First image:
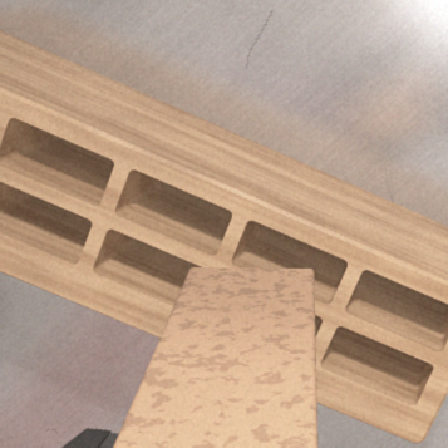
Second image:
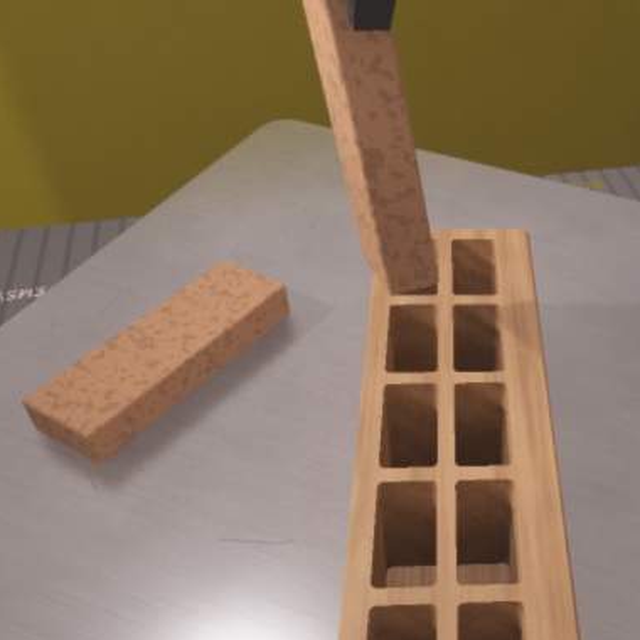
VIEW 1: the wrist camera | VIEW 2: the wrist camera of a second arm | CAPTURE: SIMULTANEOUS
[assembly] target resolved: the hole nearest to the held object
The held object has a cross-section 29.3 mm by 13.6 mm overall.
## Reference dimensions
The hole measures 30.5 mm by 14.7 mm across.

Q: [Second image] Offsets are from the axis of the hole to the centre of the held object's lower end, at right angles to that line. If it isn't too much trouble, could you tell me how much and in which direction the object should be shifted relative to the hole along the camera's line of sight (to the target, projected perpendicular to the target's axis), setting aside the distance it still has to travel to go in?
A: 3 mm away from the camera
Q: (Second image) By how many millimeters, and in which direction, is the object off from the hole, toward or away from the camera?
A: 3 mm toward the camera
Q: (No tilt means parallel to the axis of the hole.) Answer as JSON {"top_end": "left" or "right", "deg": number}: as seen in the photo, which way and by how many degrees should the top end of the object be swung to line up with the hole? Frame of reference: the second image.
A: {"top_end": "right", "deg": 8}
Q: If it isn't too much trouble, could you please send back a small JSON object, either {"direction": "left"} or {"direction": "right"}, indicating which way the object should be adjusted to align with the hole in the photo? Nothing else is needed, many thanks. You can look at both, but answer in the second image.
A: {"direction": "right"}
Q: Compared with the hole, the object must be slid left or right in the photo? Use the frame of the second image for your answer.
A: Right
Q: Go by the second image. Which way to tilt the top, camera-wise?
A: Toward the camera.
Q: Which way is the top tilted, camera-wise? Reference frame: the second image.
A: Away from the camera.
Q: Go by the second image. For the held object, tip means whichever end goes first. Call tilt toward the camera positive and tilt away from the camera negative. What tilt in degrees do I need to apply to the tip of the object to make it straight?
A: -12°
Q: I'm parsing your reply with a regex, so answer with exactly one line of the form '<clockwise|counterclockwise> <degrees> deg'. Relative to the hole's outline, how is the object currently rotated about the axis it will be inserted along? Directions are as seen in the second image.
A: counterclockwise 19 deg
